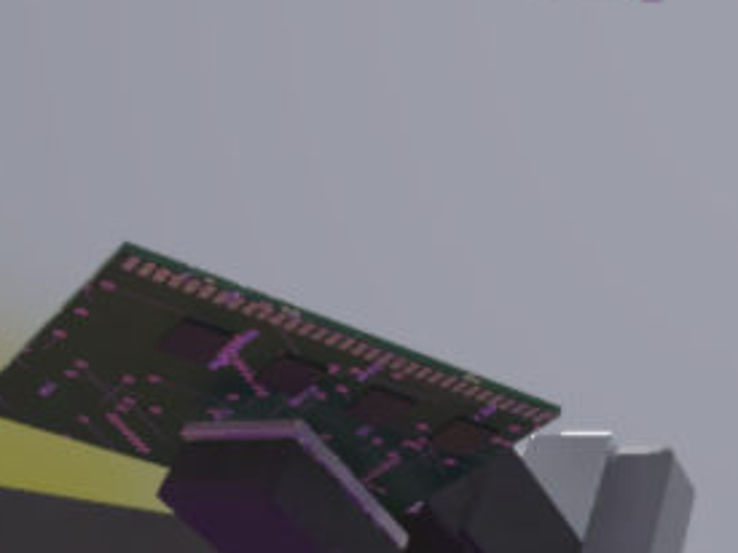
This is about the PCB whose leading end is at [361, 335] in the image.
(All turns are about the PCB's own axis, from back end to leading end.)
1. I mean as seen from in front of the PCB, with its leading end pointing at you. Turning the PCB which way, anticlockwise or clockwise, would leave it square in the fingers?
Clockwise

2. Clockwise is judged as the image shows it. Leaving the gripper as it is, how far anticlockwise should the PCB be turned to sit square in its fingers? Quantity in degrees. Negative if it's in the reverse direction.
-5

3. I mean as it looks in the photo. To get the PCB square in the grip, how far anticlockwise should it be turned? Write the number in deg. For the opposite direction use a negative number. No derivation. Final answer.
-5

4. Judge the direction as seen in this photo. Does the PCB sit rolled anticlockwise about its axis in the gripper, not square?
Yes
